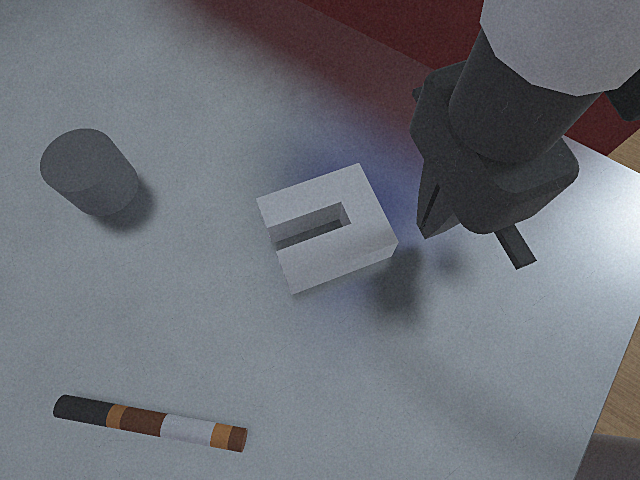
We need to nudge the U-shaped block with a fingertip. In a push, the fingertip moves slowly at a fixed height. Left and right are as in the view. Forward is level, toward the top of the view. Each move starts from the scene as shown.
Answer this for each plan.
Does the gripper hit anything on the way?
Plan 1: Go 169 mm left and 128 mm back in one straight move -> Yes
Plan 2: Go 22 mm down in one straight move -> No
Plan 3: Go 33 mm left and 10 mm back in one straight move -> Yes
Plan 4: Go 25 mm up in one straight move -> No
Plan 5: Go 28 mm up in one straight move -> No
